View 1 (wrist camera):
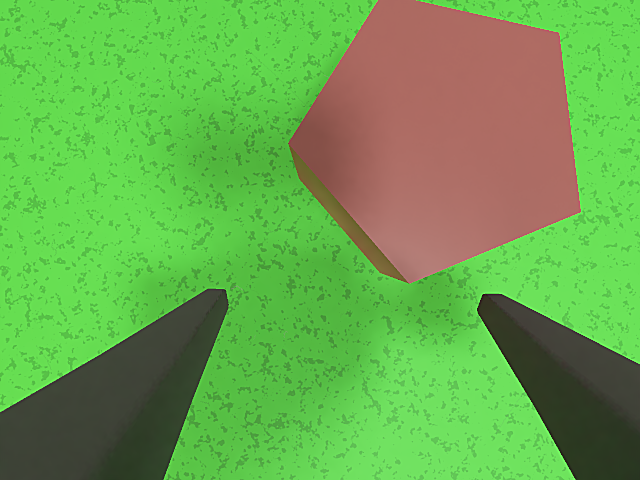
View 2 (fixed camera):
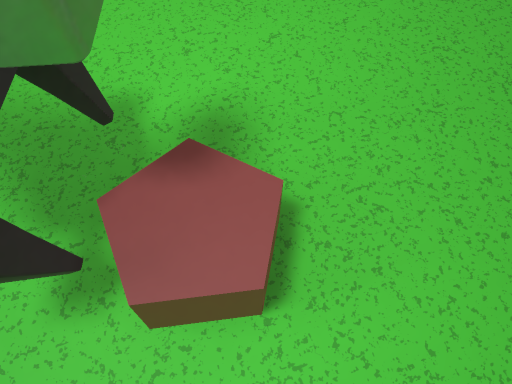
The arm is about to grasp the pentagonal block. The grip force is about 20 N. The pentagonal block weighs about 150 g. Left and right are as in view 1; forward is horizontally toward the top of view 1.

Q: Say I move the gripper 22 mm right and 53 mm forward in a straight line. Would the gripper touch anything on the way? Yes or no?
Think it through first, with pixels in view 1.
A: Path of the gripper's tip: (353, 299) to (421, 128)
Height above the table: 27 mm to 27 mm
After 19 mm, a finger hits the pentagonal block at (509, 234).
Answer: Yes
